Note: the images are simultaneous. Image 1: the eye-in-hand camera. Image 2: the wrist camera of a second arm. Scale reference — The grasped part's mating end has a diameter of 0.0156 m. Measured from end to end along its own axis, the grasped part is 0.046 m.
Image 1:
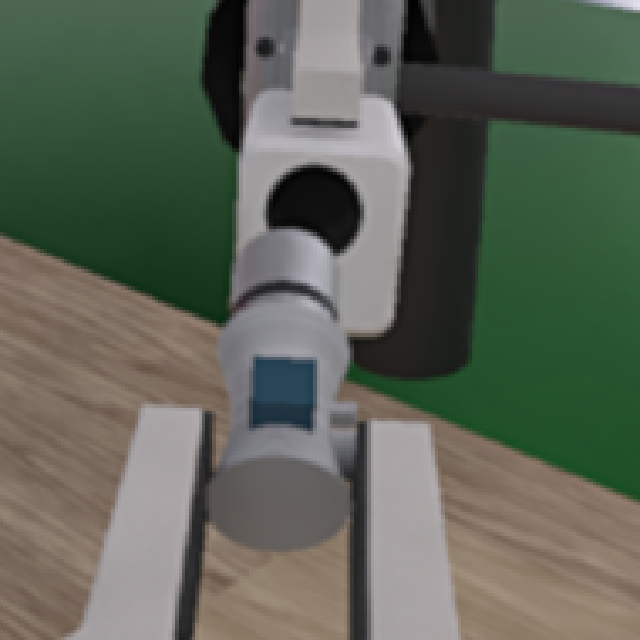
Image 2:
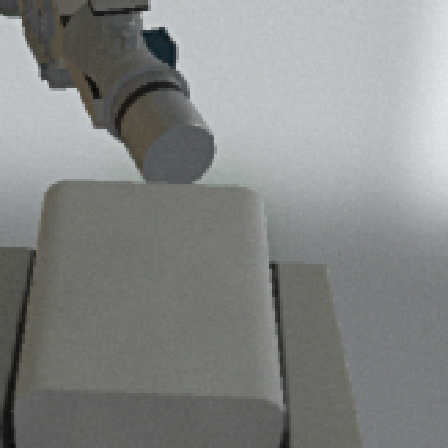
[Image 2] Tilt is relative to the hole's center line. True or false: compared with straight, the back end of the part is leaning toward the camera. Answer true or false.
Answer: true

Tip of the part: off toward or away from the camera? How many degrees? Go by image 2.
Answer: Away, 2.8°

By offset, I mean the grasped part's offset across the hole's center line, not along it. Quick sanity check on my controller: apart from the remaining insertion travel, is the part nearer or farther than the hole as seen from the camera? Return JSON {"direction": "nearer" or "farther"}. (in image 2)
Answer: {"direction": "farther"}

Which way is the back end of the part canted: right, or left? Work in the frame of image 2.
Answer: It's canted left.

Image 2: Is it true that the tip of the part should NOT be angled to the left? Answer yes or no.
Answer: no

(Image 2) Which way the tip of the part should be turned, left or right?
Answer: It should be turned to the left.
